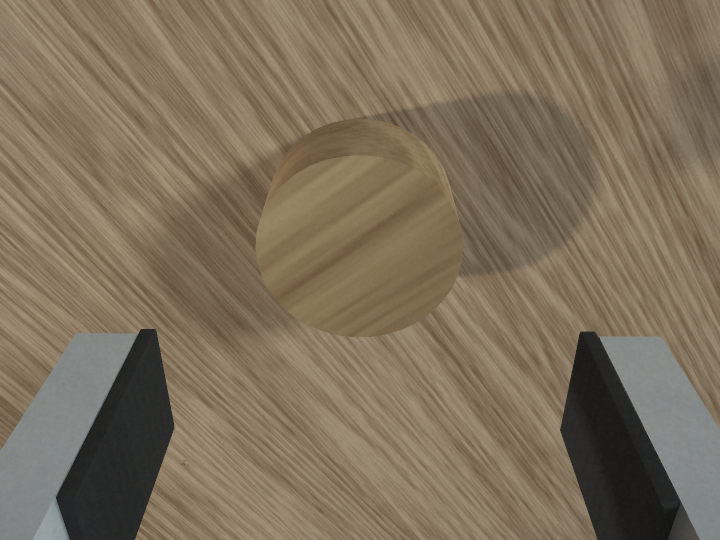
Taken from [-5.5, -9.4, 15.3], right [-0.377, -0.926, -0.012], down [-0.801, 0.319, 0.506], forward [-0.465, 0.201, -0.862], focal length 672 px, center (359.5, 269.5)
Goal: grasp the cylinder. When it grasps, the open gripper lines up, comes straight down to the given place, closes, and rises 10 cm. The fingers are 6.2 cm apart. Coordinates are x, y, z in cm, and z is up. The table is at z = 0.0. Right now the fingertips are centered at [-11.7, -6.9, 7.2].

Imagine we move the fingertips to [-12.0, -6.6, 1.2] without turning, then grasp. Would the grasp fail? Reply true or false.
false

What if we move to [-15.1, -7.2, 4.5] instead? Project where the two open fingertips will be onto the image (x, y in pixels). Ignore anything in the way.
[292, 409] and [585, 412]

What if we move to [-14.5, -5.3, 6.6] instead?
[175, 491] and [508, 494]

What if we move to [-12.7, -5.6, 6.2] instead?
[146, 403] and [494, 406]

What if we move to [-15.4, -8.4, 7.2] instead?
[345, 506] and [700, 509]

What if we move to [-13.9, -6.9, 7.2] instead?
[232, 473] and [598, 476]

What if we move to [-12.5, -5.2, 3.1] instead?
[166, 308] and [451, 309]

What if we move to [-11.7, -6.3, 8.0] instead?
[115, 427] and [540, 430]
